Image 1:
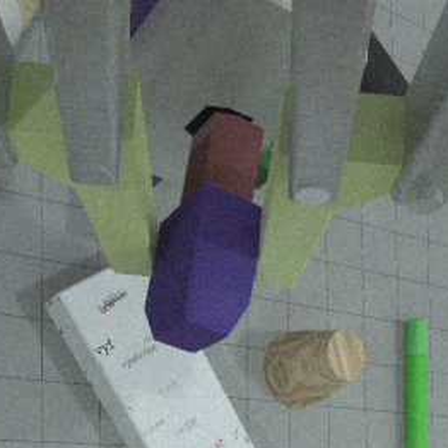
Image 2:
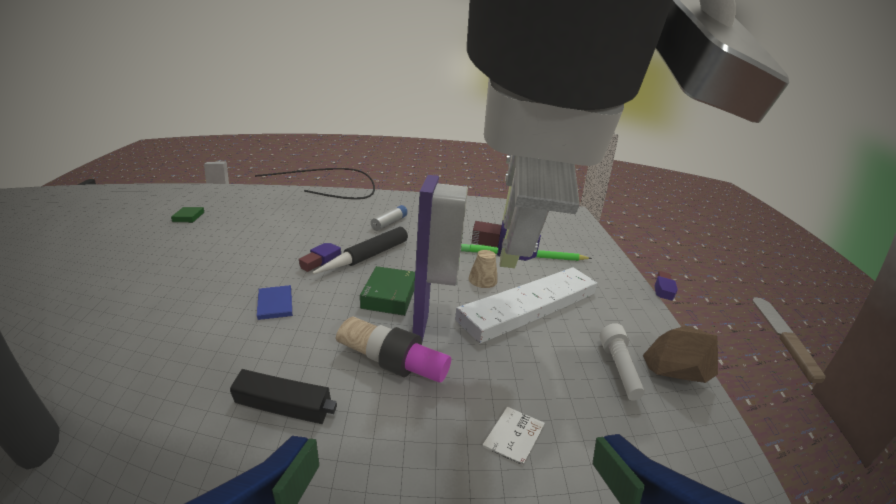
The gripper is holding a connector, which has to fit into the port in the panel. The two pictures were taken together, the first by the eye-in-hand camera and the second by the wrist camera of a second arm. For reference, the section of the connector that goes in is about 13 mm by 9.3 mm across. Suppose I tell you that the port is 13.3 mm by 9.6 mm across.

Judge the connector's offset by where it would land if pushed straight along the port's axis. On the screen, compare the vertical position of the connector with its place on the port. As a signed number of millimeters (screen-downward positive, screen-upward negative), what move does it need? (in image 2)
+6.2 mm

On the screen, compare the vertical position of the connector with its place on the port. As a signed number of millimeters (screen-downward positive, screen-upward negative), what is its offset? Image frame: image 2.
-6.2 mm

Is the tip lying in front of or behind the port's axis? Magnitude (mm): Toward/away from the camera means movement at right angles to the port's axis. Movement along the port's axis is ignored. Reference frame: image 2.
5.1 mm in front

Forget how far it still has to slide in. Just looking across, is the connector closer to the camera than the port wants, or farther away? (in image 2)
closer

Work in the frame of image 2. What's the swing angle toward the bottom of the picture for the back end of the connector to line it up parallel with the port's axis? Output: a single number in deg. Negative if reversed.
-2

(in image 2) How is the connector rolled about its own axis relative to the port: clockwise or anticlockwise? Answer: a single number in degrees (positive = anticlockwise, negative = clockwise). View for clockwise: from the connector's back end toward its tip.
2

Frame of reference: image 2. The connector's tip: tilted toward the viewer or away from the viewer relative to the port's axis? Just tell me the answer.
Away

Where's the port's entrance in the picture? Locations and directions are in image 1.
(215, 126)

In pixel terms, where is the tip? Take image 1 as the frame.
(225, 134)

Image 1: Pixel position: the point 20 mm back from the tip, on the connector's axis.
(207, 233)

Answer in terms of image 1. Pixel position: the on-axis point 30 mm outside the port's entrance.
(204, 273)

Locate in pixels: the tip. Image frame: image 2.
(473, 233)

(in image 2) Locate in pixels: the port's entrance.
(461, 242)

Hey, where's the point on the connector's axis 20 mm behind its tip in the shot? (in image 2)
(505, 238)

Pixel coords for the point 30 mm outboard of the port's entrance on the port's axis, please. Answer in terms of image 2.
(509, 247)

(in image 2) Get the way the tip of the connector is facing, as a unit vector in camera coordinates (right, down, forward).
[-0.98, -0.16, 0.13]

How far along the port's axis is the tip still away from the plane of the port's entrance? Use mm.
6.2 mm

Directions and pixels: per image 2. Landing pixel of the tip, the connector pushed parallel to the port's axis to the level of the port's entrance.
(462, 232)

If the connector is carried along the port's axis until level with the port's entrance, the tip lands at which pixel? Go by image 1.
(227, 102)
